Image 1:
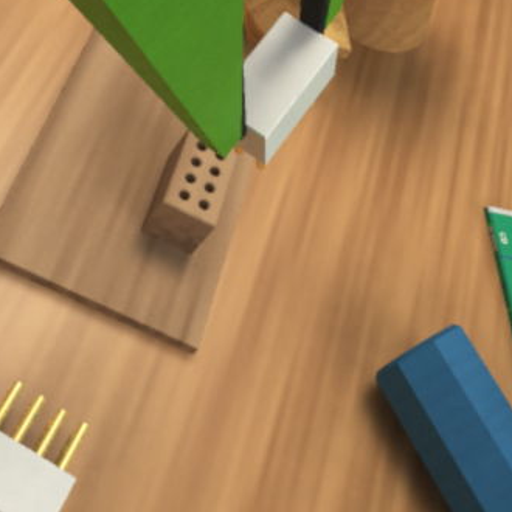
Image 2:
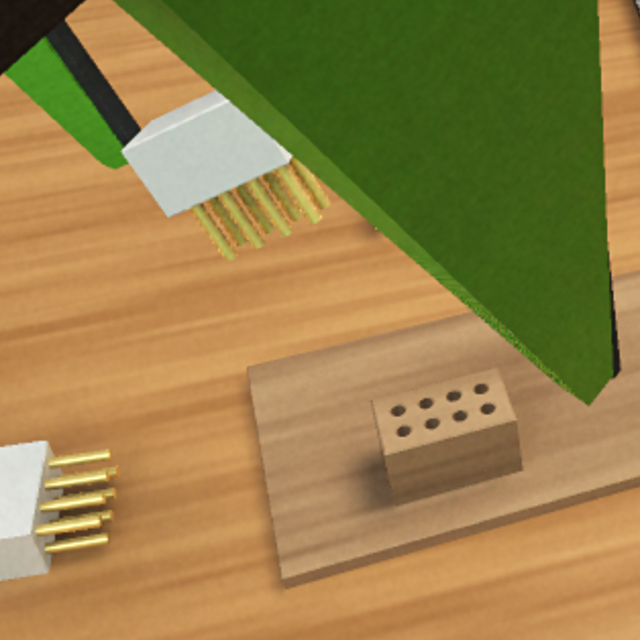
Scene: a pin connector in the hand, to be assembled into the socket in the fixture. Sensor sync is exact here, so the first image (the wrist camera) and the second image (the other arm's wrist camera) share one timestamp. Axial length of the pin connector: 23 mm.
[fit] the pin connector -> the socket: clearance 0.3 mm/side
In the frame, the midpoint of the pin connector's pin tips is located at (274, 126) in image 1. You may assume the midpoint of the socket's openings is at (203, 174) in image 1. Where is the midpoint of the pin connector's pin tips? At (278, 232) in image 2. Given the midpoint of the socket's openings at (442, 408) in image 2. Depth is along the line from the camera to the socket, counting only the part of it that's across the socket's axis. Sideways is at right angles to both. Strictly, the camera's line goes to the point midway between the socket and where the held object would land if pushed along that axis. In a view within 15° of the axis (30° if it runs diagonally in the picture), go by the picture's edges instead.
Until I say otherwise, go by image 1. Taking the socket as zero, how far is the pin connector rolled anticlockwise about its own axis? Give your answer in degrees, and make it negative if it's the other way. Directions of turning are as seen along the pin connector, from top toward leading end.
-19
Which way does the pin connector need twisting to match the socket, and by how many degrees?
Counterclockwise, 19°
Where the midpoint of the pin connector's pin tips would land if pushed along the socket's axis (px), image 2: (331, 435)
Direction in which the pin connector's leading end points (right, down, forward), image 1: [0.00, 0.46, 0.89]
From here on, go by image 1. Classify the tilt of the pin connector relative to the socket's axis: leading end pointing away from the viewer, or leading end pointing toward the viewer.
Away
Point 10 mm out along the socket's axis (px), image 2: (435, 370)
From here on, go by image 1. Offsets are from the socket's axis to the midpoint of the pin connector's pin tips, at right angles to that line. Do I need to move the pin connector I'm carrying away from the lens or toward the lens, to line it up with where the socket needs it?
I need to move it away from the lens.
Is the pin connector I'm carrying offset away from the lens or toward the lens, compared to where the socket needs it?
It's offset toward the lens.
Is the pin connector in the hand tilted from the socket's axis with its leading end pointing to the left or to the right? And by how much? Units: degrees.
Right, 15 degrees
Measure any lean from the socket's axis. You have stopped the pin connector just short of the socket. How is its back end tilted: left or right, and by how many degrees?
Left, 15°
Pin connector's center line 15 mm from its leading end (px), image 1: (275, 92)
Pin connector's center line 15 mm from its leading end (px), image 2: (223, 150)
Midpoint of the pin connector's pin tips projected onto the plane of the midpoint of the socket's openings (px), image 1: (177, 240)
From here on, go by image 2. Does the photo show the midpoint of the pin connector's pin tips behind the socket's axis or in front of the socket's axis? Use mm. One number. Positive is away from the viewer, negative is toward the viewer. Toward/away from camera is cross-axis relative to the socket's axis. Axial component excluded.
0
